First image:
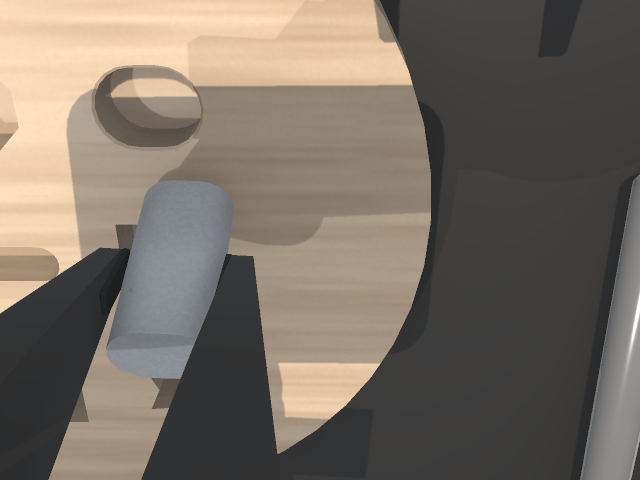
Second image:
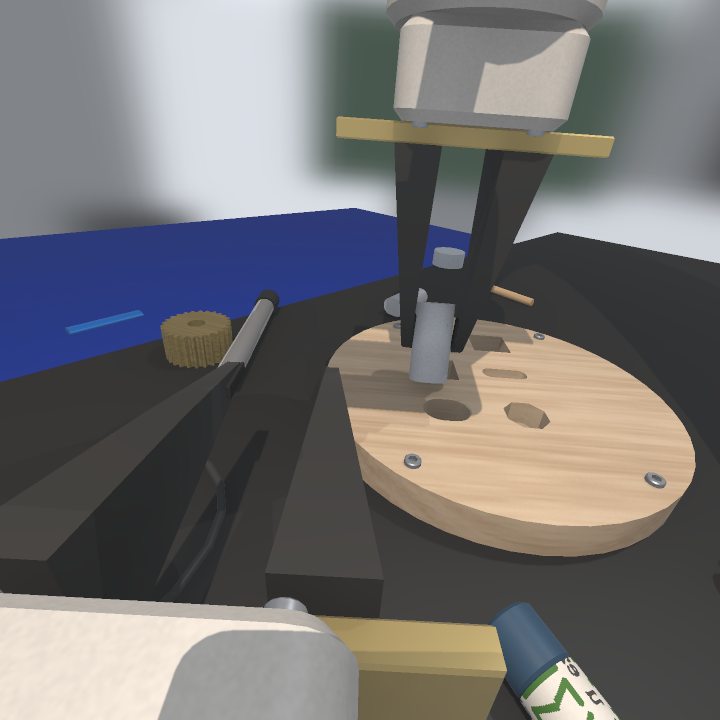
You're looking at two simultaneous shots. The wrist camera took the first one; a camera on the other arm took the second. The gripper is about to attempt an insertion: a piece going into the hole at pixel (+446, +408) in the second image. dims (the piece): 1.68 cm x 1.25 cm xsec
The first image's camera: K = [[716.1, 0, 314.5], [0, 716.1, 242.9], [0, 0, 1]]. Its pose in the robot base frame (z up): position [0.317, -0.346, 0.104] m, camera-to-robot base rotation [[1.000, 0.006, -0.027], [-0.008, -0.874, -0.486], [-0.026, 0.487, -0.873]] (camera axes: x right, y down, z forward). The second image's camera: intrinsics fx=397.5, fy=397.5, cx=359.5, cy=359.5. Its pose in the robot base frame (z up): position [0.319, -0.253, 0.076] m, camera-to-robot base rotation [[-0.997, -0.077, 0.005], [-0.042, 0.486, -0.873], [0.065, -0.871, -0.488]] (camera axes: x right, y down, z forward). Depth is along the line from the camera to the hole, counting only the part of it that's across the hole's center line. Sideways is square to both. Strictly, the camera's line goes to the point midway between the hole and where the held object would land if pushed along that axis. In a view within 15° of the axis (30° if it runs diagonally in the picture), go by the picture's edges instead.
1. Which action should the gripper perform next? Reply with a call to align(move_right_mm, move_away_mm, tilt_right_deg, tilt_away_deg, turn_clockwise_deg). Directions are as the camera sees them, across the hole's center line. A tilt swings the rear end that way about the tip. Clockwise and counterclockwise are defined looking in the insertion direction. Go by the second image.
align(10.2, -16.2, 5, -18, -3)
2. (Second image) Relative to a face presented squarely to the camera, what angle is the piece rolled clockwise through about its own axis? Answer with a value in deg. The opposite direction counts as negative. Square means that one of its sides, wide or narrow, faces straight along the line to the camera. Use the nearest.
-6.4
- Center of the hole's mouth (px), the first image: (147, 109)
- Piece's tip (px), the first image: (189, 205)
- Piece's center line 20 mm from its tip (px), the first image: (173, 287)
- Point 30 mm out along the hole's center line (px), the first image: (99, 176)
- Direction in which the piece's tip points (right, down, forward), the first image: [0.01, -0.74, 0.68]
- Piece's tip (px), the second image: (427, 379)
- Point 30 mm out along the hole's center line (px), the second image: (460, 343)
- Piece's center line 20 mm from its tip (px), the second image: (432, 335)
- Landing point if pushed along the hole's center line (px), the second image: (426, 383)
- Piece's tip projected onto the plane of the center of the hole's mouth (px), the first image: (191, 200)
